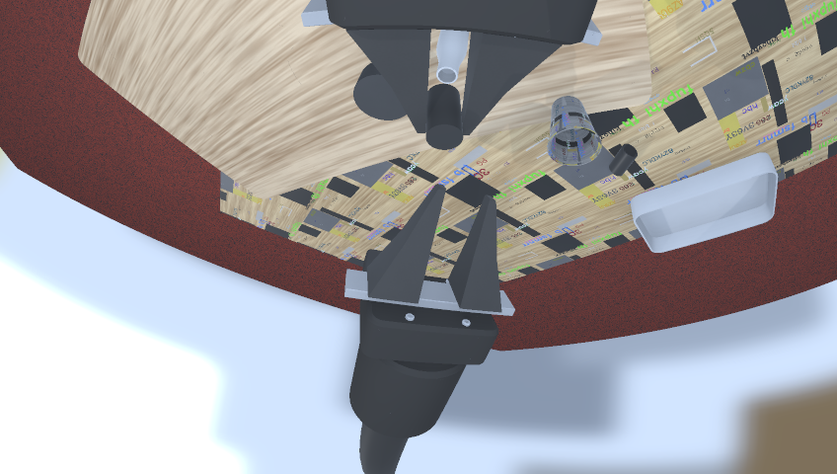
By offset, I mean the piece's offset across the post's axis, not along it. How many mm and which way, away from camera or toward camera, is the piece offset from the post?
4.9 mm toward the camera.

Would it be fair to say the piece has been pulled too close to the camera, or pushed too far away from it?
pulled

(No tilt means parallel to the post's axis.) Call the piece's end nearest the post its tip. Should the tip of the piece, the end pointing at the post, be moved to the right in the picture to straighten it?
Yes

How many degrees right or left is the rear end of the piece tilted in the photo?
7° right.

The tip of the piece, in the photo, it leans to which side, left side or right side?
left
